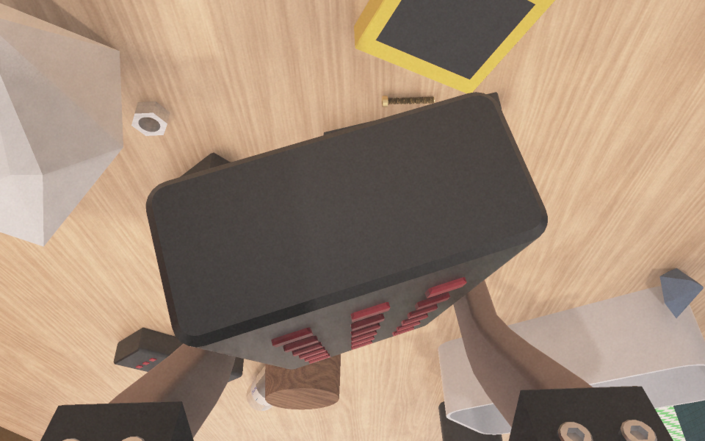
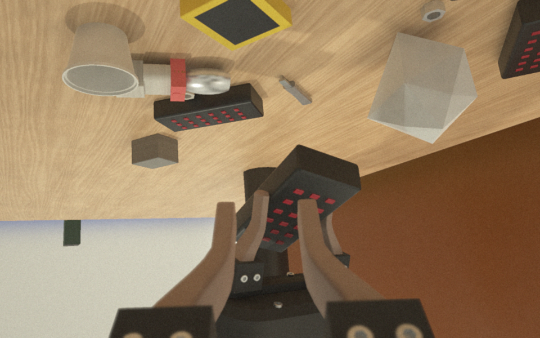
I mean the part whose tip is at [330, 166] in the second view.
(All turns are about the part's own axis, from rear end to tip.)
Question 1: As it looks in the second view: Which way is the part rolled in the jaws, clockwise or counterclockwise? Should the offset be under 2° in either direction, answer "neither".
clockwise
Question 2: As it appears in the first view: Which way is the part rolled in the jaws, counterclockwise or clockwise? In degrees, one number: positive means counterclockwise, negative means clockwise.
16
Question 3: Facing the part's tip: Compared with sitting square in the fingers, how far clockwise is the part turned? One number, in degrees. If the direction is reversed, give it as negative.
16
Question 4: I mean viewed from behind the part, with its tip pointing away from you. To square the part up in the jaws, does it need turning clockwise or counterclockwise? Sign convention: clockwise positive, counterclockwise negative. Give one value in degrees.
16
